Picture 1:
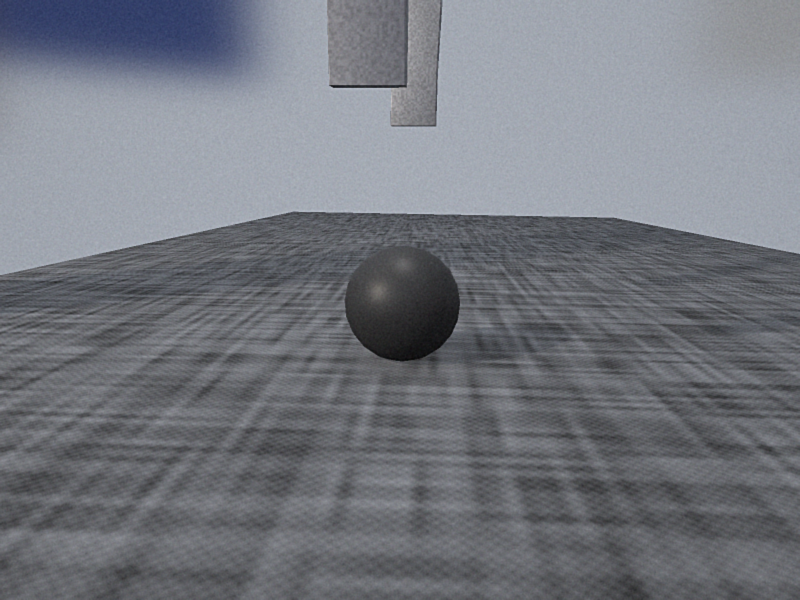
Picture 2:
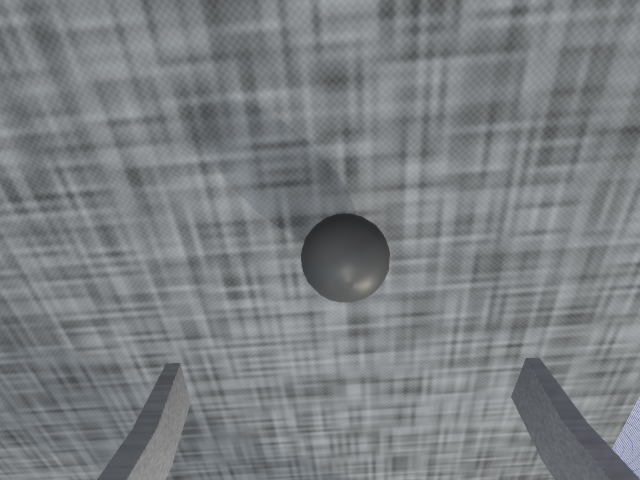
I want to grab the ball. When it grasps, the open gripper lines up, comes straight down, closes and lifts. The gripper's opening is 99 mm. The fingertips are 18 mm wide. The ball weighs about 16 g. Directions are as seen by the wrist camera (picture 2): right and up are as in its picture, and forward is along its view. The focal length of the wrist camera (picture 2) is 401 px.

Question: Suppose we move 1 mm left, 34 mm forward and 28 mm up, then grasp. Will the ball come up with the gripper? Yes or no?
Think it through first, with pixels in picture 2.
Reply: Open fingertips: (213, 277) and (471, 274)
Their height above the table: 35 mm
Way in: clear.
The fingers overlap it by 3 mm from their tips.
They meet a corner or a slope.
That's too steep for friction to hold.
Answer: No

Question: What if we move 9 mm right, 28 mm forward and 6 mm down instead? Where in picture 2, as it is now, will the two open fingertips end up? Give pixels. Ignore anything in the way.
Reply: (236, 372) and (505, 367)

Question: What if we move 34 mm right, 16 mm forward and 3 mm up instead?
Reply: (303, 357) and (595, 352)

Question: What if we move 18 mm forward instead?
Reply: (203, 364) and (491, 360)
